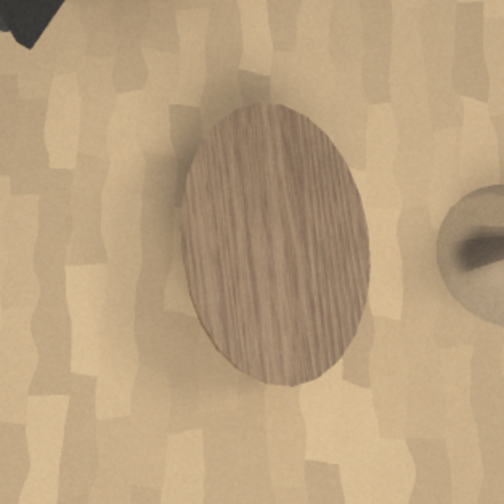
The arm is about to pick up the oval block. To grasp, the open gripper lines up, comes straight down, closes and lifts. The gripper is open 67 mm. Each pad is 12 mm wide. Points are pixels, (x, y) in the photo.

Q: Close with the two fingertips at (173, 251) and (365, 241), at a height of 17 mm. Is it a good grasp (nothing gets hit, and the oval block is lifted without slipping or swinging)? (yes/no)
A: yes
